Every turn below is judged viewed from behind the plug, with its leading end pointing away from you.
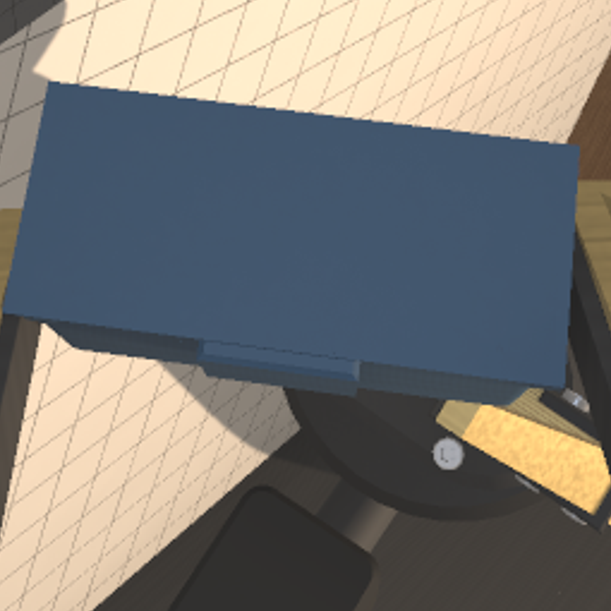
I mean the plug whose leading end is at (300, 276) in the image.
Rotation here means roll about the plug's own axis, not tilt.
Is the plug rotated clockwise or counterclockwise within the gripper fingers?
clockwise
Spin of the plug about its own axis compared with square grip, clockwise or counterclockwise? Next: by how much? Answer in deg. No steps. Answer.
clockwise, 10°
